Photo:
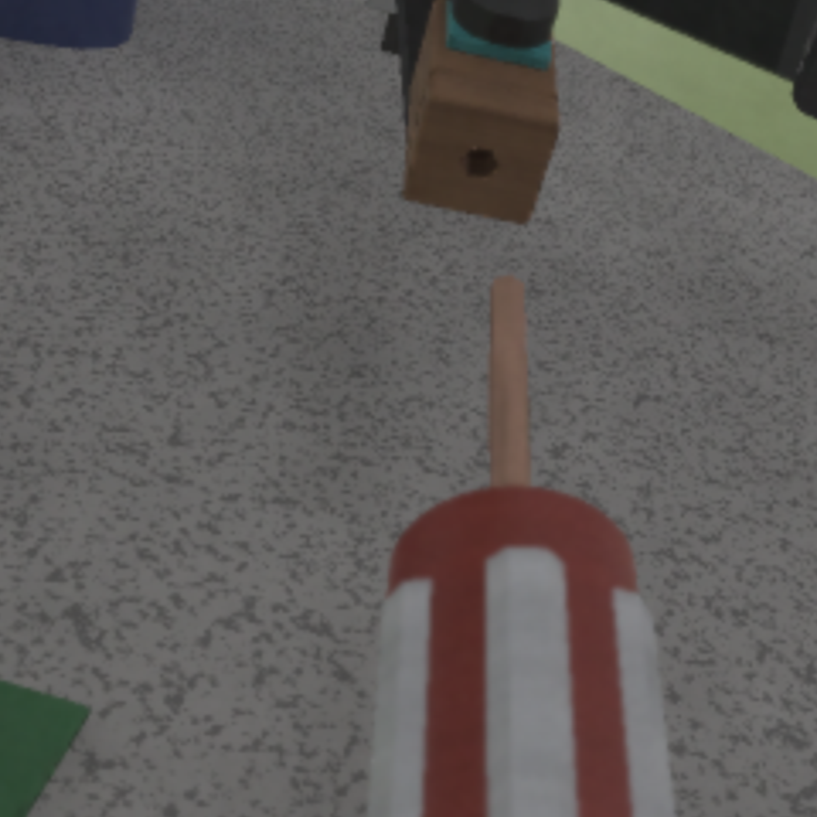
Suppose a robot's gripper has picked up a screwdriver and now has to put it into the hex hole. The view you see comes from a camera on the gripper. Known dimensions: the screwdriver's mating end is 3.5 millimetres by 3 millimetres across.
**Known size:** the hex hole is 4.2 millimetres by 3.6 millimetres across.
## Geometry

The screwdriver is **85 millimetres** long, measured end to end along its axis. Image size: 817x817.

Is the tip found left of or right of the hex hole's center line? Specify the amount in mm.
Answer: Right, 2.7 mm
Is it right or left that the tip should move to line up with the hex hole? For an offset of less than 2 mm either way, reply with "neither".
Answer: Left
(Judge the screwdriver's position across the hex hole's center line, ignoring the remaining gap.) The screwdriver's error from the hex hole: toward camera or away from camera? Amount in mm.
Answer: Toward camera, 2.4 mm.
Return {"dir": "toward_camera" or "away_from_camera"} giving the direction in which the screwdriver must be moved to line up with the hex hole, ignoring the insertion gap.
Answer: {"dir": "away_from_camera"}
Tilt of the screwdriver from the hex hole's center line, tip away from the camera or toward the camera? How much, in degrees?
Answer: 0 degrees
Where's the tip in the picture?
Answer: (506,286)
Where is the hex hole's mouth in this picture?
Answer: (480,163)
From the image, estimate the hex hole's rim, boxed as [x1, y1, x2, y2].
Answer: [462, 149, 497, 178]
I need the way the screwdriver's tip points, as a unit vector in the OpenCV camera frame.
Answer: [-0.02, -0.54, 0.84]
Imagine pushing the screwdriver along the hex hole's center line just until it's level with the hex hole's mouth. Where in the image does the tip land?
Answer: (504,145)
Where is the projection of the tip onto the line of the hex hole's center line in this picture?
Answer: (479,306)
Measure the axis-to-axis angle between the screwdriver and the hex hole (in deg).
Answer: 0 degrees
